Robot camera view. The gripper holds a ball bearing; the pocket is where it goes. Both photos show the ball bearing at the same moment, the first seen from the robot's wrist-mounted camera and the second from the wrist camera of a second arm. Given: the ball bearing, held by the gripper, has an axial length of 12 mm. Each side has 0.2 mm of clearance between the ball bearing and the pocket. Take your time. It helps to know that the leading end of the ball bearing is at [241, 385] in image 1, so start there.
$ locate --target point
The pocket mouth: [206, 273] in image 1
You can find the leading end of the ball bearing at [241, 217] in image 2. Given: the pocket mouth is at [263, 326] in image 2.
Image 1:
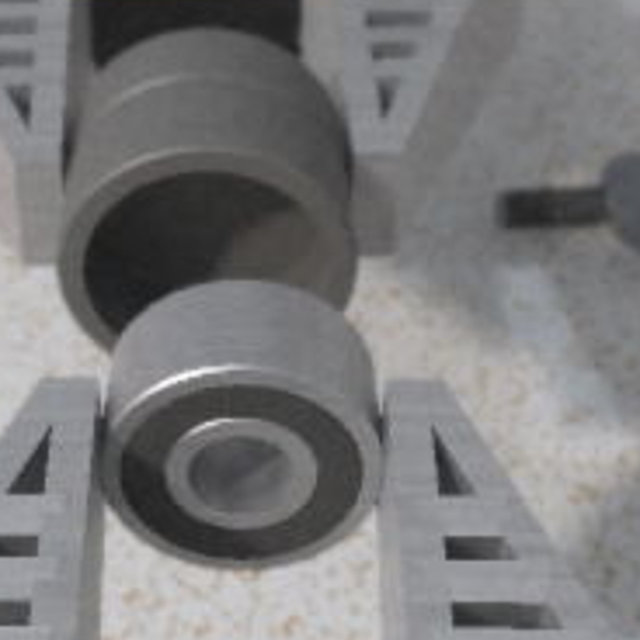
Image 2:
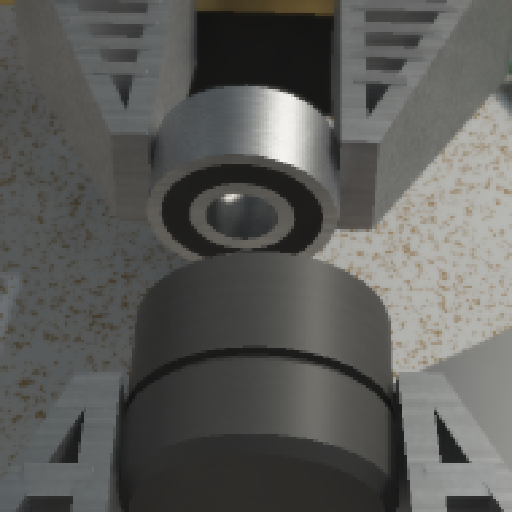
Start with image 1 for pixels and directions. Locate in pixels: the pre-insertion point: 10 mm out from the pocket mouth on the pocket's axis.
[206, 338]
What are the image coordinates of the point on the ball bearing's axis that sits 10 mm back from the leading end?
[241, 463]
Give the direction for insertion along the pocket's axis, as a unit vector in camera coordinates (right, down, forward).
[-0.01, -0.60, 0.80]
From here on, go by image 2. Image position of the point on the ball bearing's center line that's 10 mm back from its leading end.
[246, 157]
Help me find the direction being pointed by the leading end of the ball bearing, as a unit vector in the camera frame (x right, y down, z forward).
[-0.05, 0.80, -0.60]
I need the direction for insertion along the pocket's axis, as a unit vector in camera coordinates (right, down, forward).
[-0.03, 0.79, -0.62]
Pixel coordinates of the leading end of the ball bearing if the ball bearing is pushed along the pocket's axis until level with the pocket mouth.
[236, 326]
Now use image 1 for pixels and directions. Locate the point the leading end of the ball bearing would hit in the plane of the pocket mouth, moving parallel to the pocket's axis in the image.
[238, 272]
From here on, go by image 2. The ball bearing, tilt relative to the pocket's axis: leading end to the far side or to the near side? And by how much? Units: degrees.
Far side, 1°
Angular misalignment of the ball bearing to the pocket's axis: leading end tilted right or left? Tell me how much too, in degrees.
Left, 1°
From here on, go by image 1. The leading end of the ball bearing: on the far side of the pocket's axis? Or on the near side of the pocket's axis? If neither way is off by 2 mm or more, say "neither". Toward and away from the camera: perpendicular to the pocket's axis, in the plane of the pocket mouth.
neither
